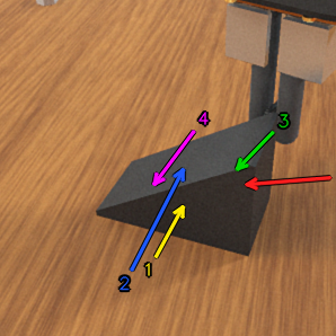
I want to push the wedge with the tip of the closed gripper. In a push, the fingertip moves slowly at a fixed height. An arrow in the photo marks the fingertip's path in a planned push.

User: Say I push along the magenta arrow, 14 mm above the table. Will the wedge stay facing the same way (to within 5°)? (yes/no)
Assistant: no
